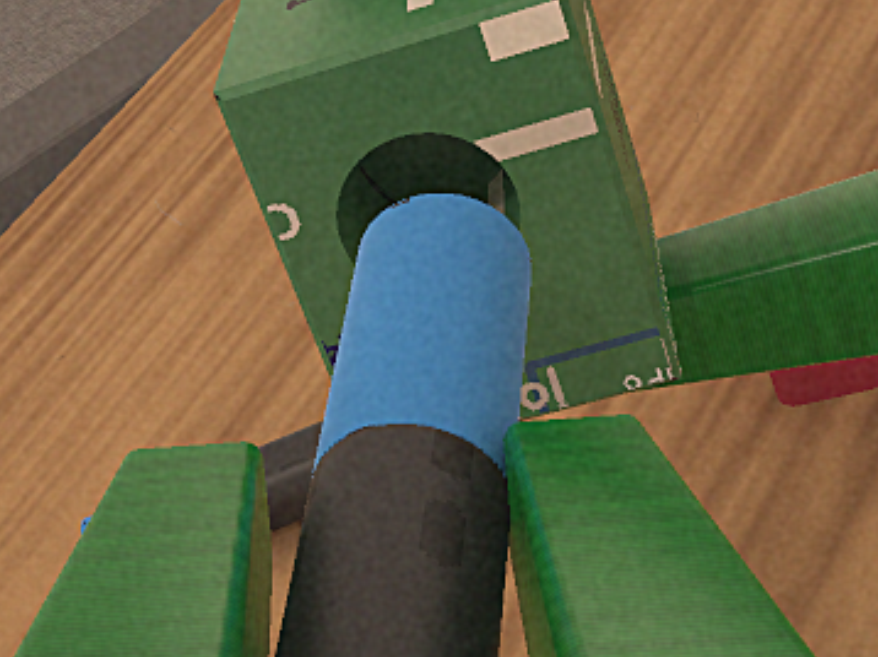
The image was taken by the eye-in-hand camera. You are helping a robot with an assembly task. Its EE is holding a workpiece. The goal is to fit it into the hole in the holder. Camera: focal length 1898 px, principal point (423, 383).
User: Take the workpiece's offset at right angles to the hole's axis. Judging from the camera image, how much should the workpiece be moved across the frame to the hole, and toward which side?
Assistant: 1 mm toward the left

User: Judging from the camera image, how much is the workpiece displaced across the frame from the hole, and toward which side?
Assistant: 1 mm toward the right

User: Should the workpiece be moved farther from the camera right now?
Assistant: Yes

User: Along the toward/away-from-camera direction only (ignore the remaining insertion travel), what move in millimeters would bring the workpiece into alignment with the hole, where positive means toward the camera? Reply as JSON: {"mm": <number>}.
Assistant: {"mm": -3}

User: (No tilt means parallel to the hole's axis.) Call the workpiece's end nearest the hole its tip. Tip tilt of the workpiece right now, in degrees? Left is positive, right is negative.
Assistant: -4°

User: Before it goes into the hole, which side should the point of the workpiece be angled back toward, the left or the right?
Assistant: It should be angled back toward the left.

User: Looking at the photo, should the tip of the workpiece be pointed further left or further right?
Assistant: It should be pointed further left.

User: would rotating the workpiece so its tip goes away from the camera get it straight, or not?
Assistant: yes

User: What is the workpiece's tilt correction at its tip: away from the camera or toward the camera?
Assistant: The tip needs 9° away from the camera.

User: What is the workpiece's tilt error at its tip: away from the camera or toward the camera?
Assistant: The tip is off by 9° toward the camera.
